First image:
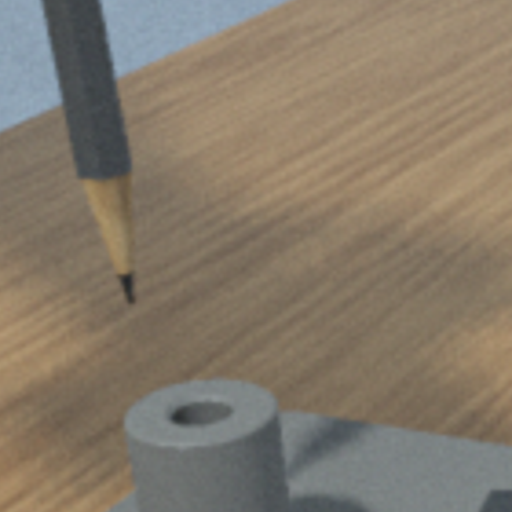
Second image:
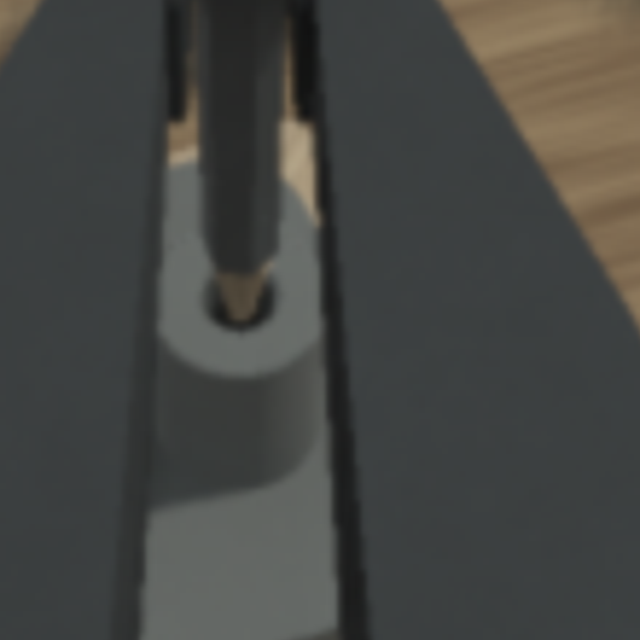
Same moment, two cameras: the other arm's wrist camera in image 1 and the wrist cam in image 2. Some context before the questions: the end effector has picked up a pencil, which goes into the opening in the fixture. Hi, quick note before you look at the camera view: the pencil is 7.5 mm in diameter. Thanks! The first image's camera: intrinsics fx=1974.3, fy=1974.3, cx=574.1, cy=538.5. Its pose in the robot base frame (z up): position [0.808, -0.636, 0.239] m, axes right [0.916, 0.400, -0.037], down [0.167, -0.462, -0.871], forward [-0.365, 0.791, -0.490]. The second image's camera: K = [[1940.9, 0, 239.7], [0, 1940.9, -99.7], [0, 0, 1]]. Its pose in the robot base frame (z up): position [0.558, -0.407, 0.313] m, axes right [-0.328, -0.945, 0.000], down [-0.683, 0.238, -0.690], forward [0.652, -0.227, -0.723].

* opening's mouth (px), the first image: [201, 410]
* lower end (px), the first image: [131, 302]
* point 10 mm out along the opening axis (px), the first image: [190, 339]
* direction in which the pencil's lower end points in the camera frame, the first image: [0.09, 0.89, 0.44]
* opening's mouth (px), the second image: [237, 295]
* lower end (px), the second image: [240, 330]
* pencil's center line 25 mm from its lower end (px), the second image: [240, 202]
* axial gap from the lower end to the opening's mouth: 12.1 mm
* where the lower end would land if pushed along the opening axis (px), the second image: [240, 391]
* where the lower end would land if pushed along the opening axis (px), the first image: [144, 387]
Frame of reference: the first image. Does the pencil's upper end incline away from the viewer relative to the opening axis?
yes
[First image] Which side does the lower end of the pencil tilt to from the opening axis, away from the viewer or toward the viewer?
toward
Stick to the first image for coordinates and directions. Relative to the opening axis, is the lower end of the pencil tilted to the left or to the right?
right
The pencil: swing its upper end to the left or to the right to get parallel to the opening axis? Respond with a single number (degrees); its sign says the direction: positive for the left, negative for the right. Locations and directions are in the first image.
-2
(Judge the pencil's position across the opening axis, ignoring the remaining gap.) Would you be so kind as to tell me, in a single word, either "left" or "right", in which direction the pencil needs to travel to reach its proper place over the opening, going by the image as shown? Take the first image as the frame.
right
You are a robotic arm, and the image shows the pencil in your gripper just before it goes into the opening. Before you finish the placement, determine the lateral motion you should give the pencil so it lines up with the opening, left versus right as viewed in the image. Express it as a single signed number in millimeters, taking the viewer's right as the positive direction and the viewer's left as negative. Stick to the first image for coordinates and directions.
+6.7 mm
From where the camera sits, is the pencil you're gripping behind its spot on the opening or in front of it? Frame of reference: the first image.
Behind
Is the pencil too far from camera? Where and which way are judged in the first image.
Yes
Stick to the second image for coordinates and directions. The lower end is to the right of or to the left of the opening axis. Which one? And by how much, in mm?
right, 0.3 mm
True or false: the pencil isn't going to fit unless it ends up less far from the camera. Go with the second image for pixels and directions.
False
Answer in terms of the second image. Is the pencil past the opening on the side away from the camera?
No
